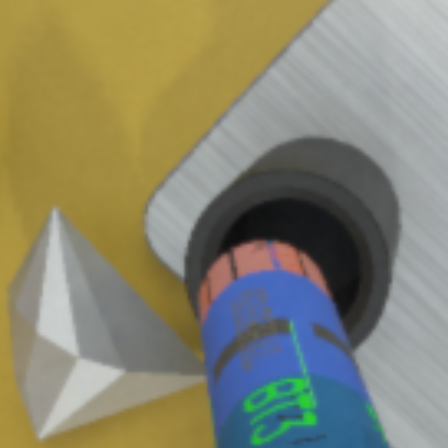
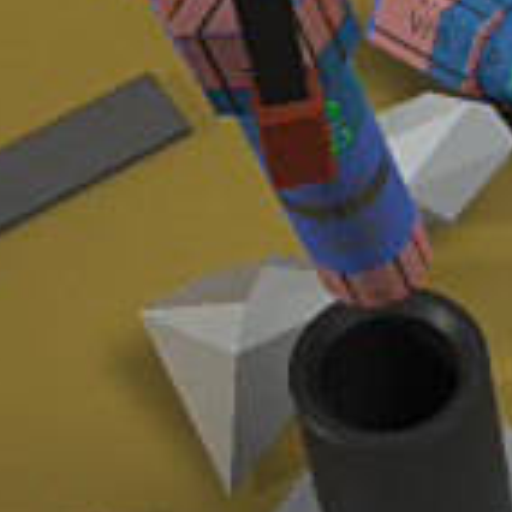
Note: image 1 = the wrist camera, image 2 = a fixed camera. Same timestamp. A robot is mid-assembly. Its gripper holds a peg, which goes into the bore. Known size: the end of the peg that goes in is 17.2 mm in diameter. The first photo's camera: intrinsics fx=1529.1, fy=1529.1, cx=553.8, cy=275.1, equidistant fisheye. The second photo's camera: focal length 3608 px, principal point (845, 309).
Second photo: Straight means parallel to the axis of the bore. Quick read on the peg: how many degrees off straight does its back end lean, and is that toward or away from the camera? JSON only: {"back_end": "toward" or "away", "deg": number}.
{"back_end": "toward", "deg": 11}

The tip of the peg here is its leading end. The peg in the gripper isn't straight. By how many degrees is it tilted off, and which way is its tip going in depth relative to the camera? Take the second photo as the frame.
11°, tip away from the camera
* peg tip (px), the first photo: (263, 305)
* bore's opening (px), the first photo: (286, 273)
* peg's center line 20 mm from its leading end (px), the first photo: (276, 357)
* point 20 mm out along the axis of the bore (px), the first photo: (271, 300)
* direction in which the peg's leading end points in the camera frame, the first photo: [-0.25, -0.29, 0.92]
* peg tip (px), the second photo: (373, 254)
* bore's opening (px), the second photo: (388, 365)
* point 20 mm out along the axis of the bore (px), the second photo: (372, 290)
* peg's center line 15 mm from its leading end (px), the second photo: (352, 212)
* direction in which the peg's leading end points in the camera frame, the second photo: [0.08, 0.39, 0.92]
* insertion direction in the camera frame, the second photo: [0.02, 0.58, 0.82]
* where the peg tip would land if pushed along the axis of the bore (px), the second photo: (395, 363)
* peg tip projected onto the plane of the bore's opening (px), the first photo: (286, 265)

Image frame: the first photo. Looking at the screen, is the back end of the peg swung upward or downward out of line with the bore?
downward

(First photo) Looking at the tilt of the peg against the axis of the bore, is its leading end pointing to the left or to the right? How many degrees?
11 degrees left

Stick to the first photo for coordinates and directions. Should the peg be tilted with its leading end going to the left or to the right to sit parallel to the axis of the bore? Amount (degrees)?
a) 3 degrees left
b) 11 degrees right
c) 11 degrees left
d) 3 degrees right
b
